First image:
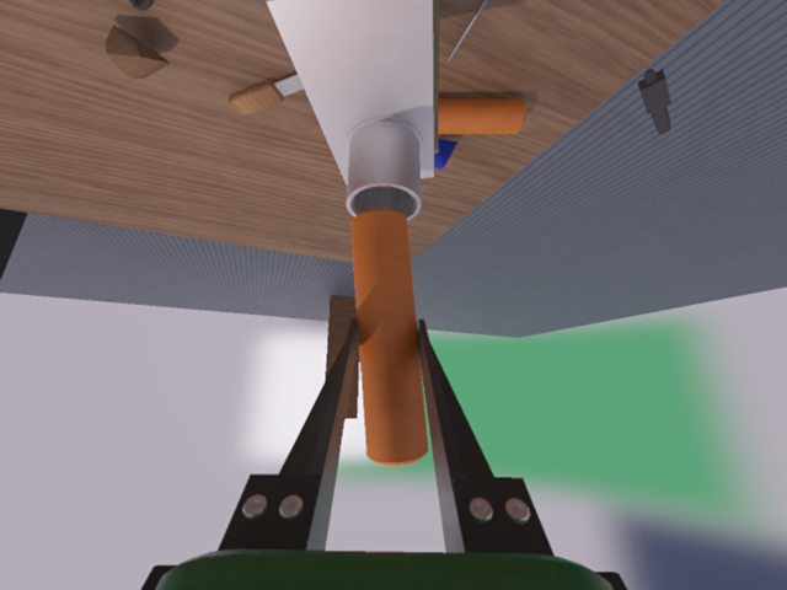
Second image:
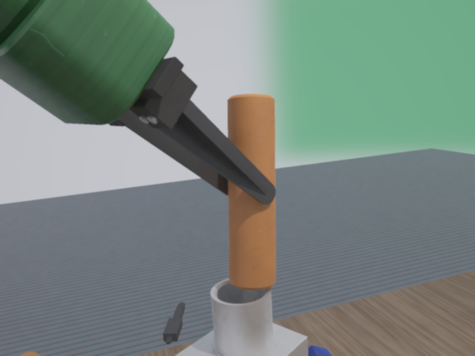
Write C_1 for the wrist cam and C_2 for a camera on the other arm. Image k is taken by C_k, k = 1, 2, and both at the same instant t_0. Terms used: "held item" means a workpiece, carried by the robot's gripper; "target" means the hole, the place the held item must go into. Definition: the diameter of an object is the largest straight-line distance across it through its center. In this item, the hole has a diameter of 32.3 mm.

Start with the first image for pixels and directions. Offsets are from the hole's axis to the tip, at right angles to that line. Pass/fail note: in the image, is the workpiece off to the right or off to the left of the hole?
Off to the left

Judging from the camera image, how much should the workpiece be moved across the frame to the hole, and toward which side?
2.8 mm toward the right

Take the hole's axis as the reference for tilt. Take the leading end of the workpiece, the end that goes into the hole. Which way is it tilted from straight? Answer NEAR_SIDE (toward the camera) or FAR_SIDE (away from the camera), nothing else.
NEAR_SIDE

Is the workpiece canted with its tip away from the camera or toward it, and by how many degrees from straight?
Tip toward the camera, 8°

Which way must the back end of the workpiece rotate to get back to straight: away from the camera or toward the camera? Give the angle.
Toward the camera, 8°

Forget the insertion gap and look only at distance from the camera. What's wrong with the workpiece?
Too far from the camera.

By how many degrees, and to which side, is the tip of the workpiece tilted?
6° to the left

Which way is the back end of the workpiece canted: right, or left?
It's canted right.

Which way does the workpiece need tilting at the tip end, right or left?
Right
